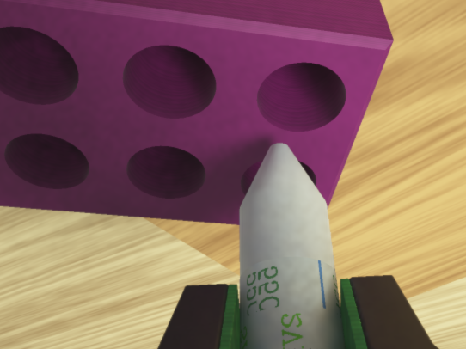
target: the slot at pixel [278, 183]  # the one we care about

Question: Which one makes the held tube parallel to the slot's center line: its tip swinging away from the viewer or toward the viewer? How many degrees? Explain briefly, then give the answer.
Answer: If it were straight, the held tube would be seen about 45° from end-on
It's seen about 51° from end-on
Its rear end leans 51 - 45 = 6° away from the viewer, so its tip points toward the viewer
Final answer: Away, 6°
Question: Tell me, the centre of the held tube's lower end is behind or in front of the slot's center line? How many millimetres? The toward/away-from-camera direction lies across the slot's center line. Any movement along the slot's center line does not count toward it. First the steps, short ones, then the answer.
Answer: Tip at x=279, y=149, slot at x=278, y=183
Gap along the axis ≈ 7.7 mm
Pushed straight in, it lands at x=278, y=129
Its miss has a component of 53.8 px toward the viewer
Scale that way ≈ 2.34 px/mm
Offset = 53.8 / 2.34 = 23.0 mm
Final answer: In front, 23.0 mm
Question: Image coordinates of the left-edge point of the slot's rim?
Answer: x=240, y=185
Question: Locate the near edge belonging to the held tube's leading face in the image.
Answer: x=278, y=142
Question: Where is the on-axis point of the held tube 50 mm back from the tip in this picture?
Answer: x=291, y=336
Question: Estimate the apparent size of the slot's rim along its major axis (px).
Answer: 76 px
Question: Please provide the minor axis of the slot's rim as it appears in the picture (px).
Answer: 50 px
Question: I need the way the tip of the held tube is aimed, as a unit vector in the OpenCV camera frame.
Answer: [-0.04, -0.78, 0.63]
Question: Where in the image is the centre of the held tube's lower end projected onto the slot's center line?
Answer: x=279, y=203
